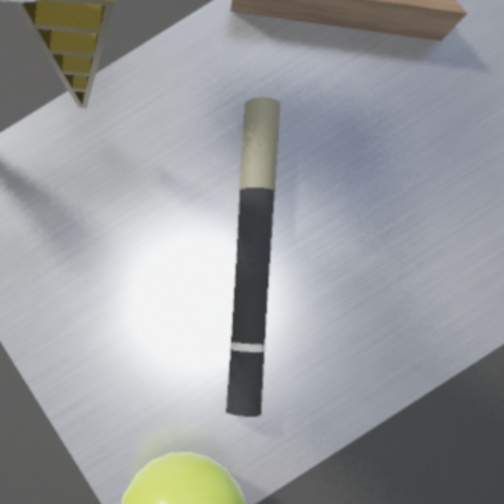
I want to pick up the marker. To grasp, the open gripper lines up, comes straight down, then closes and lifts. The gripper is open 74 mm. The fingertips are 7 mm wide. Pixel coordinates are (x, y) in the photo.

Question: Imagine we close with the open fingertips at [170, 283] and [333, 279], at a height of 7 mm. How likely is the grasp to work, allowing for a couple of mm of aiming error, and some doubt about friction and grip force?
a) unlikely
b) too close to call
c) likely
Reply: c
